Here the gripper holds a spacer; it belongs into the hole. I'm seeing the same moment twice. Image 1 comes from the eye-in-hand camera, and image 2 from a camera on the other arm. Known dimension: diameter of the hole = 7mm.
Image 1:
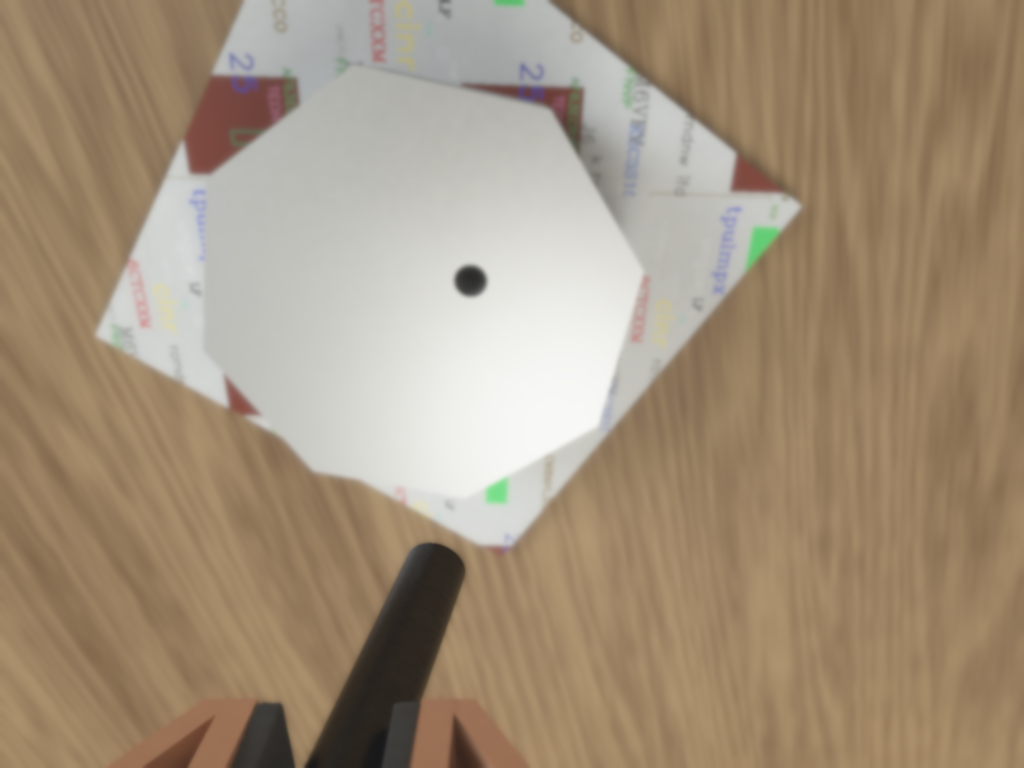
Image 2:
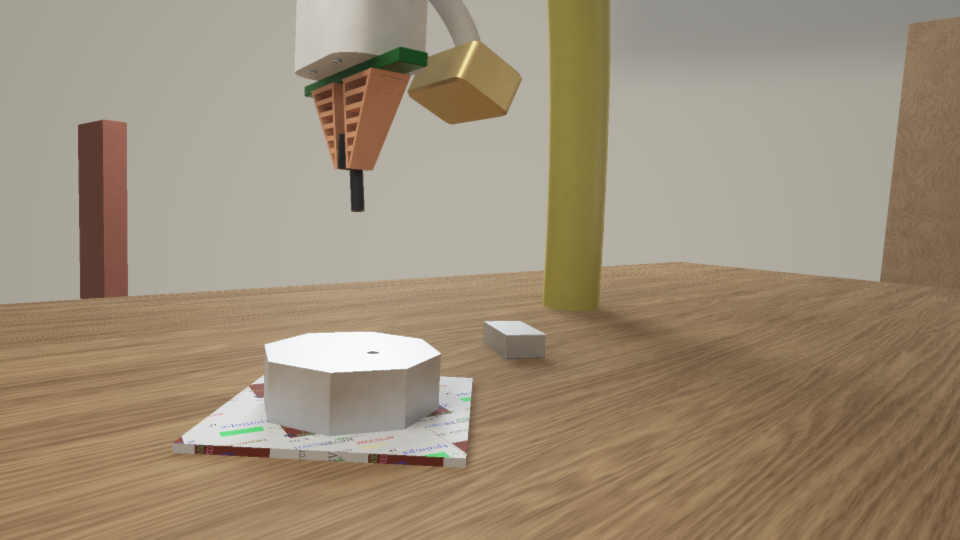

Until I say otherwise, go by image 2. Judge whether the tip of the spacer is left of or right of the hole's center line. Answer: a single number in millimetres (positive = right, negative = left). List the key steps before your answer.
Tip at (357, 211), hole at (372, 352)
Gap along the axis ≈ 73.5 mm
Pushed straight in, it lands at (353, 354)
Its miss has a component of 19.3 px left
Scale that way ≈ 1.96 px/mm
Offset = 19.3 / 1.96 = 9.8 mm
=> -9.8

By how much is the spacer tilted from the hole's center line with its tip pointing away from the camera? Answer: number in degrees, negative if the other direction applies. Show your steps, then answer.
If it were straight, the spacer would be seen about 89° from end-on
It's seen about 98° from end-on
Its back end leans 98 - 89 = 9° away from the camera, so its tip points towards the camera
=> -9

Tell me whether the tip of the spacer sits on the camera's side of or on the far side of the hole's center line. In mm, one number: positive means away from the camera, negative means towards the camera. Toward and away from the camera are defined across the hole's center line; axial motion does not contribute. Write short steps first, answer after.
Image 2: tip at (357, 211), hole at (372, 352)
Image 1: tip at (435, 567), hole at (470, 281)
Let g be the gap along the axis, d the offset away from image 2's camera, and s the offset to the right in image 2
s ≈ -9.8 mm
In image 2 it looks 70.4 mm out along the axis: 0.97 g + 0.23 d = 70.4
In image 1 it looks 2.6 mm across the axis (right is positive): -0.98 d + 0.19 s = 2.6
Solving: g = 73.7 mm, d = -4.6 mm
=> -4.6
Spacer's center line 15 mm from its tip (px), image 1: (387, 682)
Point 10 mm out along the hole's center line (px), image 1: (467, 295)
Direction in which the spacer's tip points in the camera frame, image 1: [0.17, -0.41, 0.89]
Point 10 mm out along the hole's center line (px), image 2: (373, 333)
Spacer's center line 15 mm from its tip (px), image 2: (356, 181)
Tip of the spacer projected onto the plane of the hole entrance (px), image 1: (472, 331)

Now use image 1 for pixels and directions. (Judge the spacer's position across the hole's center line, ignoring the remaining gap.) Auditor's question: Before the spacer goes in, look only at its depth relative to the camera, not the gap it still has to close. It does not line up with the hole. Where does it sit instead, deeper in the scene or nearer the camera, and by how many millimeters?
Deeper in the scene, 10.6 mm

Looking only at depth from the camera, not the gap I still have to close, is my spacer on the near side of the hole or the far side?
It's on the far side.
